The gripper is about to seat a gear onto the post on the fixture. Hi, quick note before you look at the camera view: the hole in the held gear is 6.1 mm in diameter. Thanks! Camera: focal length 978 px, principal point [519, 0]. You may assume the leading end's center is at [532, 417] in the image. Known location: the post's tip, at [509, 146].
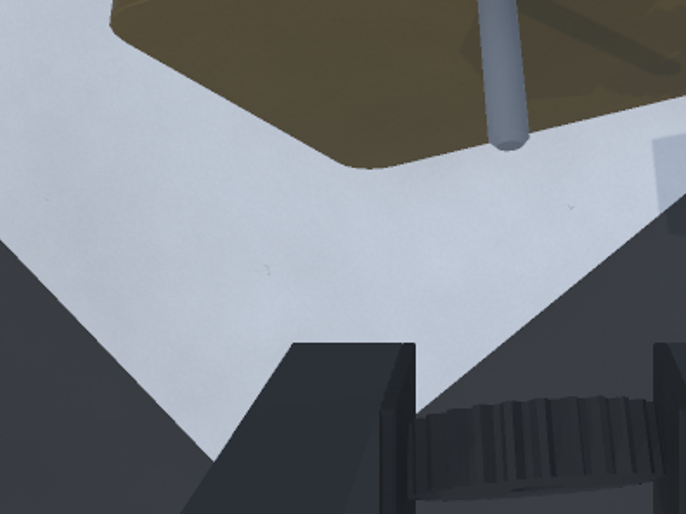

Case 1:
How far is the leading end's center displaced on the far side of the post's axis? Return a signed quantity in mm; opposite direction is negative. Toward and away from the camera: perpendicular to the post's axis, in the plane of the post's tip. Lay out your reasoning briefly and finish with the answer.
Leading end at [532, 417], post at [509, 146]
Gap along the axis ≈ 33.8 mm
Pushed straight on, it lands at [507, 136]
Its miss has a component of 9.3 px to the near side
Scale that way ≈ 2.9 px/mm
Offset = 9.3 / 2.9 = 3.2 mm
Answer: -3.2
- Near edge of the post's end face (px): [509, 141]
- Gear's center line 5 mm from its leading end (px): [536, 466]
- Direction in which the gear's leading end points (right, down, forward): [-0.07, -0.86, 0.50]
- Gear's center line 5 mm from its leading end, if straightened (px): [536, 466]
